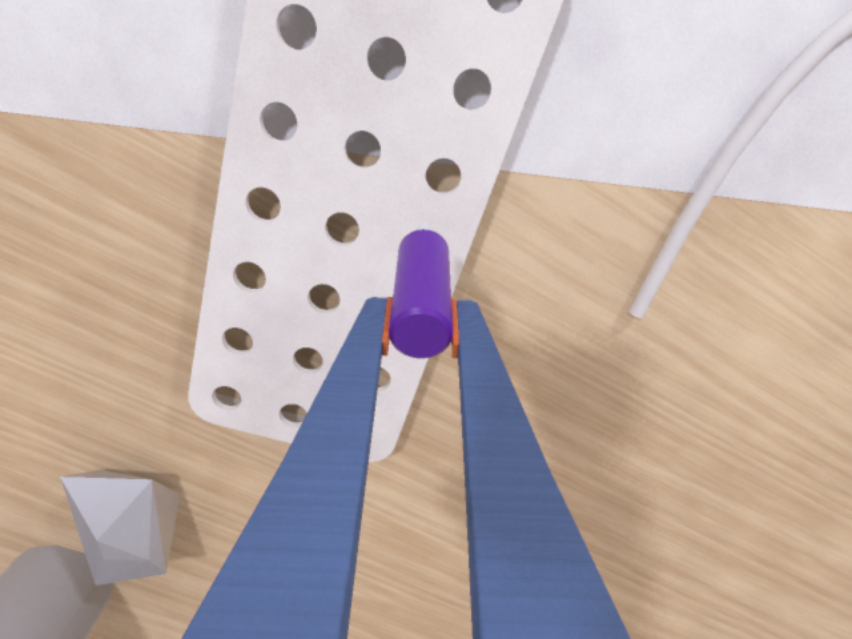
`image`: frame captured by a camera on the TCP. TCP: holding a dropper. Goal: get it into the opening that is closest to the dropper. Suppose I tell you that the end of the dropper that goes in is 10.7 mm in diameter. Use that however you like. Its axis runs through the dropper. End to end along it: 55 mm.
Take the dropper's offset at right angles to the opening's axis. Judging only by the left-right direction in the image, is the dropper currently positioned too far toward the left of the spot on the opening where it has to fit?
Yes

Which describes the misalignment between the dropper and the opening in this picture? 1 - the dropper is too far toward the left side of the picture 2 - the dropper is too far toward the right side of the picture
1

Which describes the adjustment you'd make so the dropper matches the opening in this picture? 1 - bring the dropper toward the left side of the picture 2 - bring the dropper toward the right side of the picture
2

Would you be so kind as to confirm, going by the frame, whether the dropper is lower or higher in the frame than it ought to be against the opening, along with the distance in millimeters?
Lower, 6.0 mm

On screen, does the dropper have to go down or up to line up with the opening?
Up

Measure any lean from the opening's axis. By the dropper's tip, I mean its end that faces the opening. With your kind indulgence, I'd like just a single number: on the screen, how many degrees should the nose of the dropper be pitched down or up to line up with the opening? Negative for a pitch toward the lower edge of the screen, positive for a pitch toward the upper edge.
-10°

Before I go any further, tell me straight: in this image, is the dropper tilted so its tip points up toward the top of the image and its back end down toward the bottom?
Yes

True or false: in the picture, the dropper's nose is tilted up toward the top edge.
True
